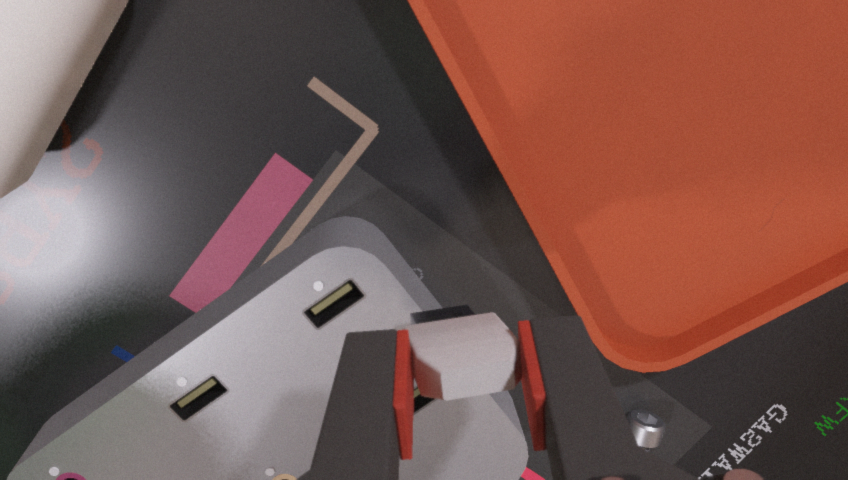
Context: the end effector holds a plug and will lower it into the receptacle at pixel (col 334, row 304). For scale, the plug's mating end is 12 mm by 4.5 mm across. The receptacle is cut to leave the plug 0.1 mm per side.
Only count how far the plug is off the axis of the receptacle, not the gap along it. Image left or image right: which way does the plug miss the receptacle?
Image right
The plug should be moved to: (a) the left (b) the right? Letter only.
a
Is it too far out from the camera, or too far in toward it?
Too far out from the camera, 2.2 mm.
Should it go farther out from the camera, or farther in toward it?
Farther in toward the camera, 2.2 mm.
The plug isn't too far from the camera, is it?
Yes, it is.
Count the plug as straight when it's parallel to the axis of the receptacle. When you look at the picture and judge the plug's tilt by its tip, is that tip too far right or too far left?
The tip is too far left.
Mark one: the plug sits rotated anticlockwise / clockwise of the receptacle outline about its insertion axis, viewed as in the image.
clockwise
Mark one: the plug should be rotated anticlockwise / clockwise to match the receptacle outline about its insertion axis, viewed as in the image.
anticlockwise
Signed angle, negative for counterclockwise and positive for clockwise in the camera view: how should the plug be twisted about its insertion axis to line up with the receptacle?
-30°
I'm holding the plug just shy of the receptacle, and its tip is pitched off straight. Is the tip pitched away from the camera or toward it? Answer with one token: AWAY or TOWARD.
AWAY
